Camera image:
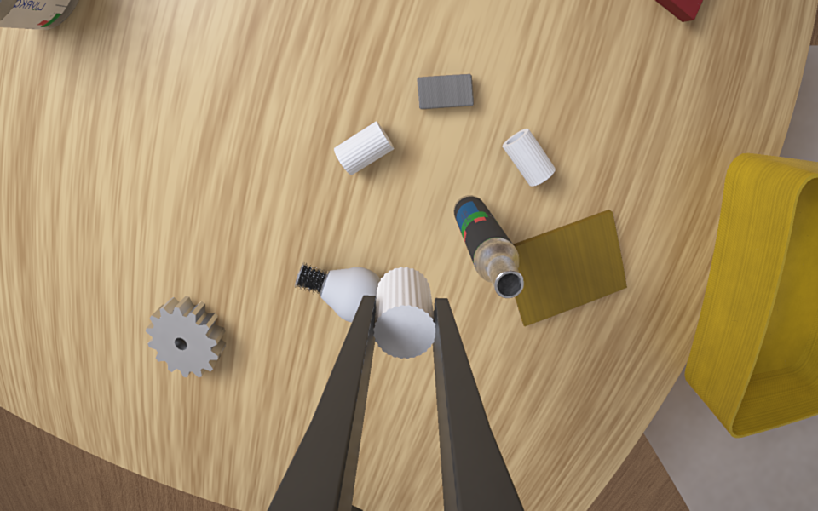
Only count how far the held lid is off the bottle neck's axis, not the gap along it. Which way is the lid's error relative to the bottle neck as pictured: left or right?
Left

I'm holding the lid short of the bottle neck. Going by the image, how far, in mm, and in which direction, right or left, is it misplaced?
37.3 mm, left

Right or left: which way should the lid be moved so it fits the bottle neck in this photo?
right

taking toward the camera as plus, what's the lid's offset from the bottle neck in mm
+13.3 mm

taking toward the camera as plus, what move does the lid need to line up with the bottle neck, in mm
-13.3 mm

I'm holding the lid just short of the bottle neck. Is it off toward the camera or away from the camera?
It's off toward the camera.
